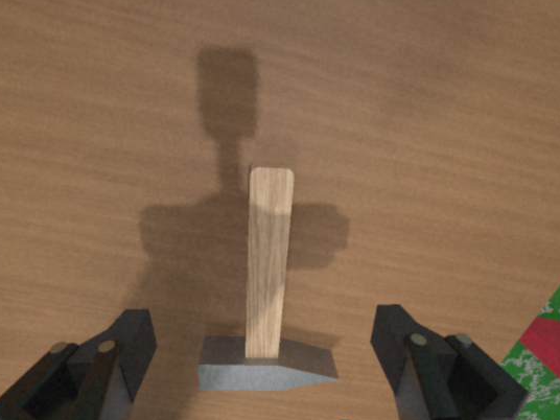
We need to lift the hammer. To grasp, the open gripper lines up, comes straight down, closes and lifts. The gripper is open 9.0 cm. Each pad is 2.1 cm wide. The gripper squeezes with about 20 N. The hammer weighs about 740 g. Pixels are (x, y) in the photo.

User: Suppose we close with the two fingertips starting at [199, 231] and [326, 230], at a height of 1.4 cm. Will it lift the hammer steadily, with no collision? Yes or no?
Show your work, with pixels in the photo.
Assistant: Way in: clear.
The fingers overlap it by 0.8 cm from their tips.
Width at the pads: 2.7 cm
Once gripped, the pads press on it head-on.
Weight: about 740 g
Center of mass: [257, 356], 12.3 cm horizontally from the middle of where it's gripped
That's more twist than the pads can resist.
Answer: No
